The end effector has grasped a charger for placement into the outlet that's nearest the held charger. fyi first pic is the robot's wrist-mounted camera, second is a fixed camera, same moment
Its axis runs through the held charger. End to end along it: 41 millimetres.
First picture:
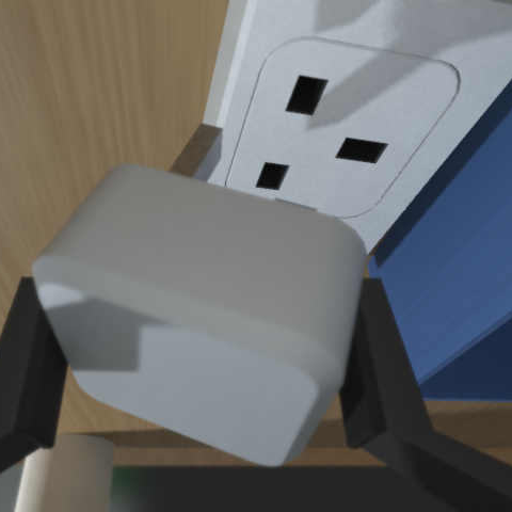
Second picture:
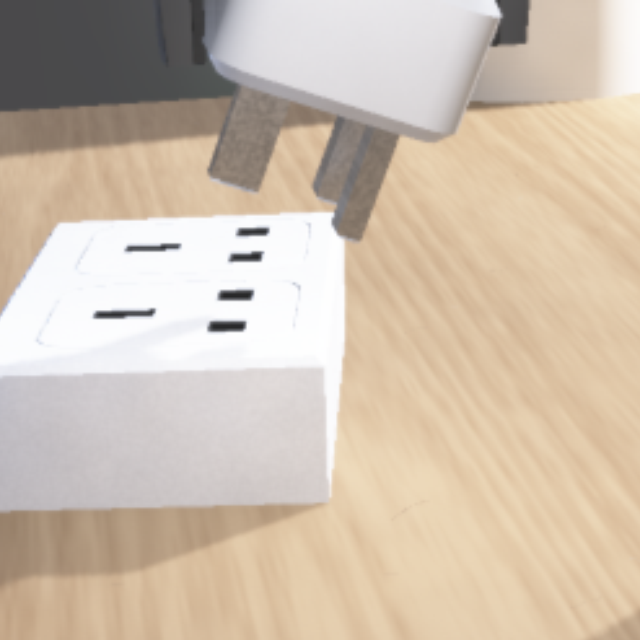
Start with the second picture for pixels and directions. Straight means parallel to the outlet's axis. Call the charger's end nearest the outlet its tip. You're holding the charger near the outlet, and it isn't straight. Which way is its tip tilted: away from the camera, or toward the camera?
away
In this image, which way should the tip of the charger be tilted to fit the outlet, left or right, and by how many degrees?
Right, 22 degrees
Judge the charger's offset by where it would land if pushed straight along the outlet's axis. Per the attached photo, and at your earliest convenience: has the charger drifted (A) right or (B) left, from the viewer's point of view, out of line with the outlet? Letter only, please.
A
